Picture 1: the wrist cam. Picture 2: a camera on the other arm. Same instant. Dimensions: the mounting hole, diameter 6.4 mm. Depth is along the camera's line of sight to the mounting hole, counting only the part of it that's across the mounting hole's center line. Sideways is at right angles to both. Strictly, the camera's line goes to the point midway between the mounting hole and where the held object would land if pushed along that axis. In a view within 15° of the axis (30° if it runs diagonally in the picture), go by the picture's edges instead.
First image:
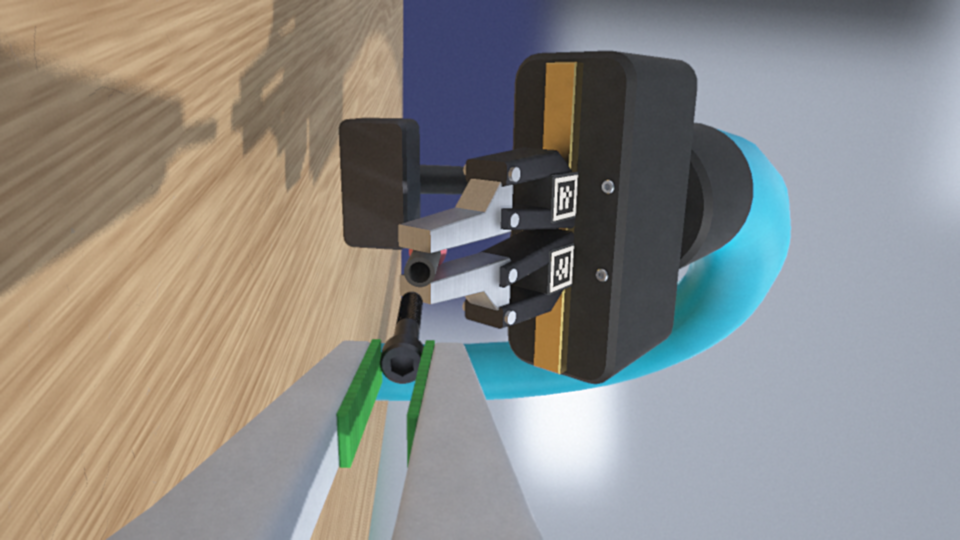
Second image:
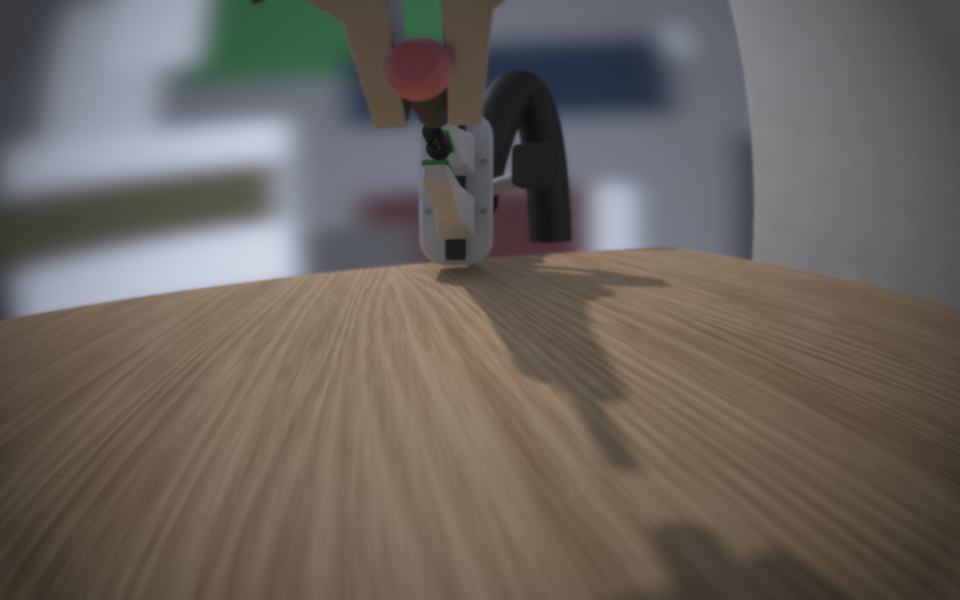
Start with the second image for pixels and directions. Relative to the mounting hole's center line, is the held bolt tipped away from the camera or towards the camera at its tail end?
Away

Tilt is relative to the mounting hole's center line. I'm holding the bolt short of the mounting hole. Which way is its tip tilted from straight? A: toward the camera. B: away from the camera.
A

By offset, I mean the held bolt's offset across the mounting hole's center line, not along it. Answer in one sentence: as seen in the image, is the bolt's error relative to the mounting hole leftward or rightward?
Its error is leftward.

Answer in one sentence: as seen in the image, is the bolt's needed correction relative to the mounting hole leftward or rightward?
Its needed correction is rightward.

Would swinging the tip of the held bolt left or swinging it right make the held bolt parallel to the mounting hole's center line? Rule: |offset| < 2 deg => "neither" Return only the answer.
neither

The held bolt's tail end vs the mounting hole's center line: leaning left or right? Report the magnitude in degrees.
1 deg left
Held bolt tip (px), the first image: (411, 301)
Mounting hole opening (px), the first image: (419, 272)
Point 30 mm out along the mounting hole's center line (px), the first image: (406, 306)
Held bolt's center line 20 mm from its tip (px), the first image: (407, 332)
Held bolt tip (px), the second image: (431, 130)
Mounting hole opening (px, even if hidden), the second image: (435, 111)
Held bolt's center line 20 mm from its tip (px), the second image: (436, 142)
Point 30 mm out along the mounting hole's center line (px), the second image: (445, 139)
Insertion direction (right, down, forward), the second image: [0.00, 0.17, -0.98]
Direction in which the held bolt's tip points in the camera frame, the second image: [0.04, 0.23, -0.97]
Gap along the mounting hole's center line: 17.5 mm
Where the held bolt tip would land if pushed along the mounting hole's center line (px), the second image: (423, 112)
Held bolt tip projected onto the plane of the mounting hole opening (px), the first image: (418, 282)

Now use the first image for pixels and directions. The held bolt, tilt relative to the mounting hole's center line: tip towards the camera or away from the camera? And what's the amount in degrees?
1 deg towards

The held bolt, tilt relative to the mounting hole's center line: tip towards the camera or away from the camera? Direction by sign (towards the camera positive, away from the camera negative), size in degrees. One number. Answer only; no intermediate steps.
1
